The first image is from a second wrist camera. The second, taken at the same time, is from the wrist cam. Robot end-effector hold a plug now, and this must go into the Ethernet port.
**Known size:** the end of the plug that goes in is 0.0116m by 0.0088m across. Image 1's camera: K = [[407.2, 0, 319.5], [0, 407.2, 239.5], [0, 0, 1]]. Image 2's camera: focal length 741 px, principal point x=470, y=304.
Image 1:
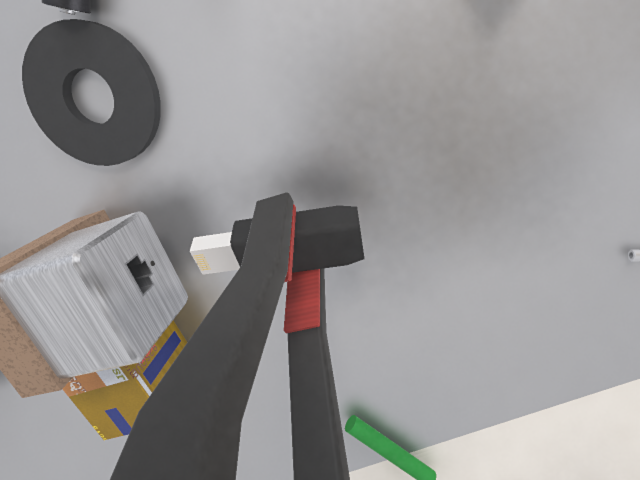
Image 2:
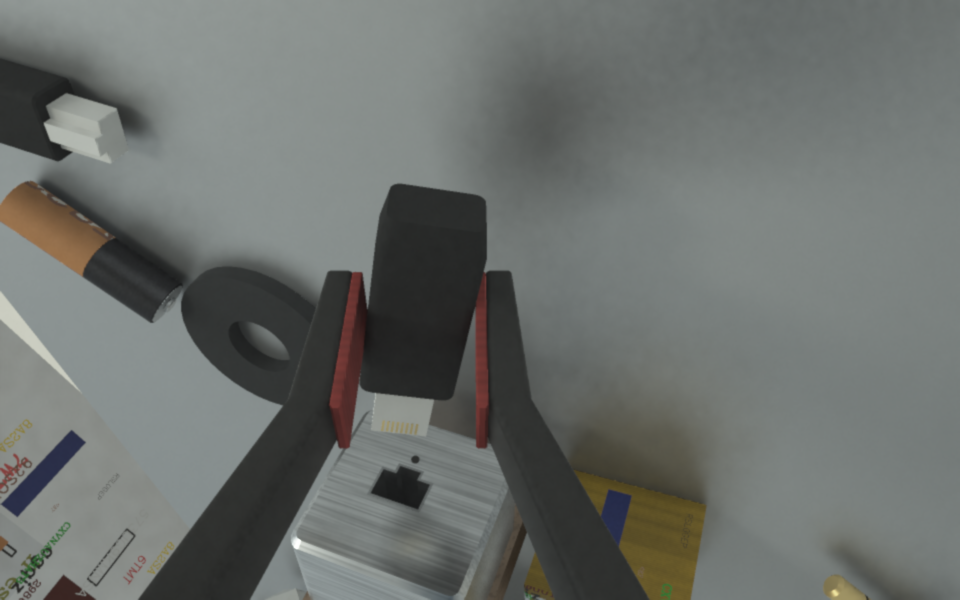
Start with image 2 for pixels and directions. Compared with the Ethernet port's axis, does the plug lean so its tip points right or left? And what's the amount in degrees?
left, 10°
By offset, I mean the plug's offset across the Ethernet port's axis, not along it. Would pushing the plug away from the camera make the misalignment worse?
Yes
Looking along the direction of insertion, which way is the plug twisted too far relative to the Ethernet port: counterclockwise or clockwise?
counterclockwise
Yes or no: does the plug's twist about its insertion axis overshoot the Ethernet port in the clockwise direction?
No
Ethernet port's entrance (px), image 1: x=140, y=274
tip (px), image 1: x=197, y=256
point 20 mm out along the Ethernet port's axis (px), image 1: x=189, y=261
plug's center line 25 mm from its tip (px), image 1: x=268, y=246
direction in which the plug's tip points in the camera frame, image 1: [-0.98, 0.14, 0.10]
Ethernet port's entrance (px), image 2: x=400, y=488
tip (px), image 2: x=399, y=421
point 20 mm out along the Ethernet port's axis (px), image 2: x=394, y=437
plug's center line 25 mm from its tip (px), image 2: x=414, y=340
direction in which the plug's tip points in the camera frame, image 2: [-0.17, 0.73, 0.66]
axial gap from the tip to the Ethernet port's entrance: 22 mm
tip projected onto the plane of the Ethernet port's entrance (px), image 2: x=405, y=479
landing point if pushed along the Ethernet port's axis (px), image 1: x=144, y=270
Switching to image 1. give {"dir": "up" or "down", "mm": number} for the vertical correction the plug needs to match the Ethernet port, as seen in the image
{"dir": "down", "mm": 1}
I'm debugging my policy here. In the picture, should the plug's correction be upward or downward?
Downward
